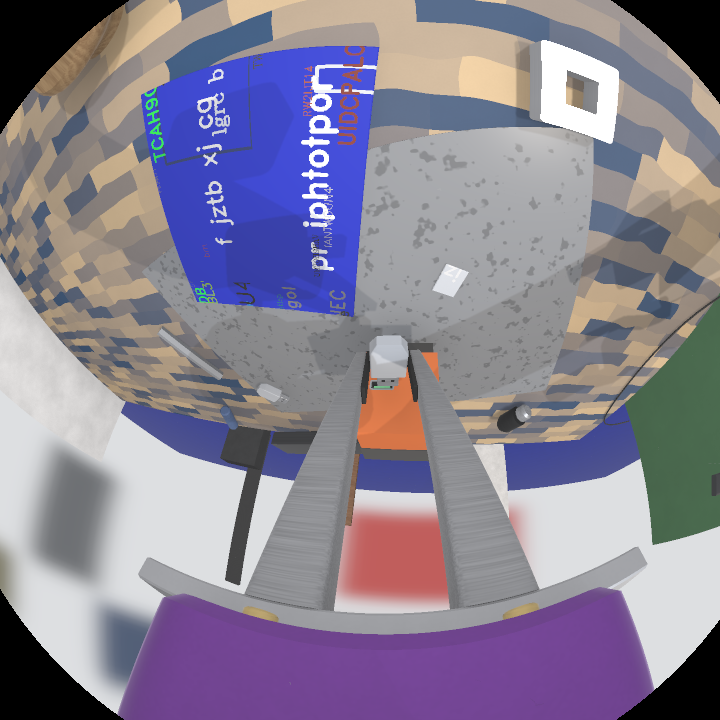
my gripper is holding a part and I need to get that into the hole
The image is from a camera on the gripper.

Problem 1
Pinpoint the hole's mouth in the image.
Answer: (381, 384)
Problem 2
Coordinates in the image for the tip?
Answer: (387, 383)
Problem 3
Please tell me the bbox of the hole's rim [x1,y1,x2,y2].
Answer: [371, 381, 392, 388]
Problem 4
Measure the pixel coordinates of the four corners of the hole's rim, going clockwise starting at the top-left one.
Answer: (371, 381), (392, 381), (392, 388), (371, 388)
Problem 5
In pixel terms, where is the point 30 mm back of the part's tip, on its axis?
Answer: (388, 350)
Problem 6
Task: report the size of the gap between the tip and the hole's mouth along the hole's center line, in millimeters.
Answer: 1.5 mm
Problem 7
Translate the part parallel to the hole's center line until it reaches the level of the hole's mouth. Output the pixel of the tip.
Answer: (387, 384)
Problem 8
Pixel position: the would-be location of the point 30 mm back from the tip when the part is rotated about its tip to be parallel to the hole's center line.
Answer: (384, 349)
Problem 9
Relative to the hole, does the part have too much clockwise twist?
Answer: No.
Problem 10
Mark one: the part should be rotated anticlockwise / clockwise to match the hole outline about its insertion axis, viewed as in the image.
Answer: clockwise
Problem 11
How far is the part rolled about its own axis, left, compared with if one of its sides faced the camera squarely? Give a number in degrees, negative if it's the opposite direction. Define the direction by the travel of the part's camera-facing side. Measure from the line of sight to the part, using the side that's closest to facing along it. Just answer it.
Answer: -3
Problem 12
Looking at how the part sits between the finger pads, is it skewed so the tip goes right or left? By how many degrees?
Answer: left, 3 degrees
